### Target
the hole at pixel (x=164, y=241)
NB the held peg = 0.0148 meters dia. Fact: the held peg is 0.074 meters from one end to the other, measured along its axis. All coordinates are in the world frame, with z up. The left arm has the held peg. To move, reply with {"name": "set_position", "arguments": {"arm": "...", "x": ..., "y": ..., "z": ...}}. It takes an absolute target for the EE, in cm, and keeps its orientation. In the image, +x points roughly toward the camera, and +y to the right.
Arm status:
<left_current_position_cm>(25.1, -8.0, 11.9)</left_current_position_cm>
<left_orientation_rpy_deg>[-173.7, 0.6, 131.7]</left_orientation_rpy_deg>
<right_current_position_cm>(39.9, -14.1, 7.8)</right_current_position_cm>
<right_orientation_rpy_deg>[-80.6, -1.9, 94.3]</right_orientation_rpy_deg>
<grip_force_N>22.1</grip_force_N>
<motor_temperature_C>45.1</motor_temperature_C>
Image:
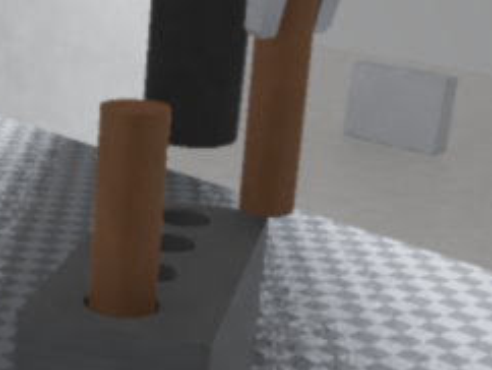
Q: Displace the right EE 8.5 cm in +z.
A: {"name": "set_position", "arguments": {"arm": "right", "x": 39.9, "y": -14.1, "z": 16.3}}
